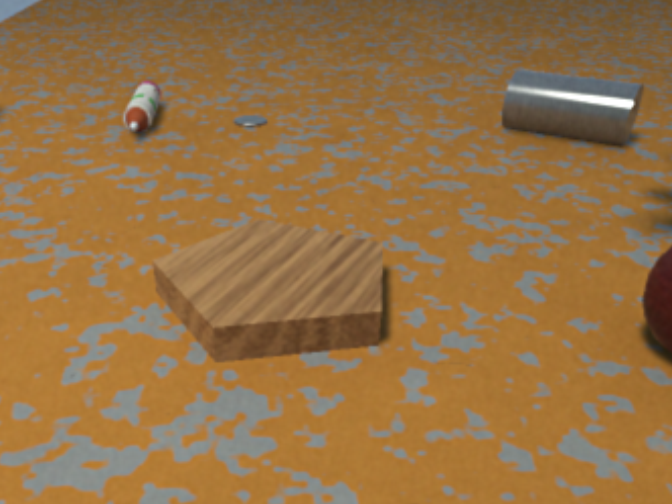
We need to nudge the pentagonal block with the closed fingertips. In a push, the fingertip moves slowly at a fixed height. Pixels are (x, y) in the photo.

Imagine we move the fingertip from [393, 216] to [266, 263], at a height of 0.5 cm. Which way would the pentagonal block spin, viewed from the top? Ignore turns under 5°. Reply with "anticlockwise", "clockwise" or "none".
anticlockwise
